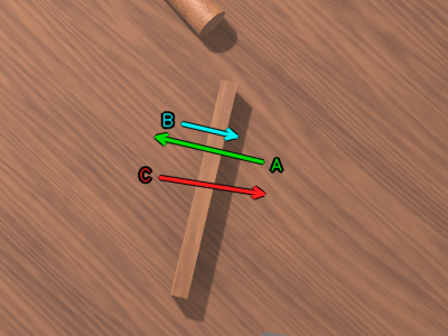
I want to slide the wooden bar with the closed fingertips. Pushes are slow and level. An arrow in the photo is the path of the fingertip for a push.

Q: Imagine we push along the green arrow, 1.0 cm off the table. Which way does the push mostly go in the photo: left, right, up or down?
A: left

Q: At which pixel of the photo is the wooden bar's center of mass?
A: [204, 188]

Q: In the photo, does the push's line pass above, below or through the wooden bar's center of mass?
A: Above it

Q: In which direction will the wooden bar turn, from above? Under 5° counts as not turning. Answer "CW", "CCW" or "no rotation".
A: CCW
